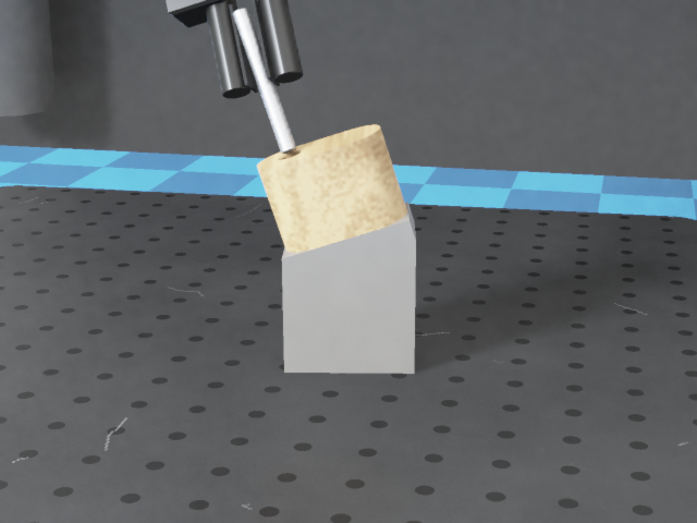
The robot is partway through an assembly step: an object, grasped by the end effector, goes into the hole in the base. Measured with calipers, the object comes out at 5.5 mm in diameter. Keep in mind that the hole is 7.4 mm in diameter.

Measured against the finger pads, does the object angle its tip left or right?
right

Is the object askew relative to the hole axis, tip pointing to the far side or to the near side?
near side
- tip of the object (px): (289, 151)
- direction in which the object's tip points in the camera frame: [0.33, 0.94, -0.03]
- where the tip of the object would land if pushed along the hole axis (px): (290, 154)
